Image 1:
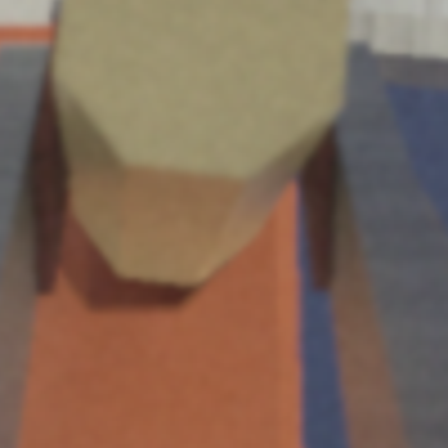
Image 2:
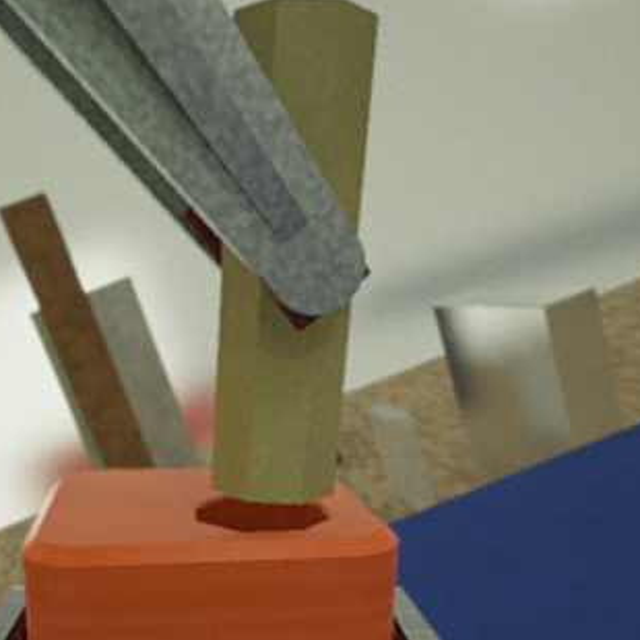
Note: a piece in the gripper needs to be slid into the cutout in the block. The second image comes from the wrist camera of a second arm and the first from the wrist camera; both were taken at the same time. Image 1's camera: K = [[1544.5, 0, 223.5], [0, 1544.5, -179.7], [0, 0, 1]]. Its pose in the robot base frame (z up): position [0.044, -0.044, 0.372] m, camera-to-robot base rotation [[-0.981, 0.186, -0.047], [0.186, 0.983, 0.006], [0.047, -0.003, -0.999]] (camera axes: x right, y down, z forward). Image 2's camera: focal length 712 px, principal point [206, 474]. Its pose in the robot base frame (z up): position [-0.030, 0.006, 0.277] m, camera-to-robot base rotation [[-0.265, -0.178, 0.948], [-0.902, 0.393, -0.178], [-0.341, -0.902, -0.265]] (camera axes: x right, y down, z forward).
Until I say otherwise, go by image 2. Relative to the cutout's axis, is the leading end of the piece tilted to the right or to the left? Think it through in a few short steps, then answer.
Leading end at [271, 484]
30 mm back along its center line: [289, 218]
If it were straight, that would be at [274, 219]
The difference has a component of 14.7 px to the right
At about 9.24 px/mm, that's 14.7 / 9.24 = 1.6 mm
Its rear end leans asin(1.6 / 30) = 3° that way, so its leading end points to the left
So: Left

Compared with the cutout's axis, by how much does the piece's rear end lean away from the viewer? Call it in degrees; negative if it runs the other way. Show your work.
If it were straight, the piece would be seen about 76° from end-on
It's seen about 74° from end-on
Its rear end leans 76 - 74 = 2° toward the viewer, so its leading end points away from the viewer
So: -2

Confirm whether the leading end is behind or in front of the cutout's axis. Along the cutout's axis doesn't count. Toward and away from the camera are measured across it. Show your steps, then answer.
Leading end at [271, 484], cutout at [261, 510]
Gap along the axis ≈ 3.9 mm
Pushed straight in, it lands at [270, 516]
Its miss has a component of 5.7 px toward the viewer
Scale that way ≈ 2.31 px/mm
Offset = 5.7 / 2.31 = 2.5 mm
So: In front
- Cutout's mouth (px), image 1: [137, 203]
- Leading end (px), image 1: [169, 187]
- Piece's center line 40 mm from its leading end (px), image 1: [195, 68]
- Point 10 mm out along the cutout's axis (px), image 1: [133, 188]
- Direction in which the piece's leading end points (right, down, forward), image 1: [-0.07, 0.38, 0.92]
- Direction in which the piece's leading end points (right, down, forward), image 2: [-0.04, 0.96, 0.27]
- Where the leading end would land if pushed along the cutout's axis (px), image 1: [170, 193]
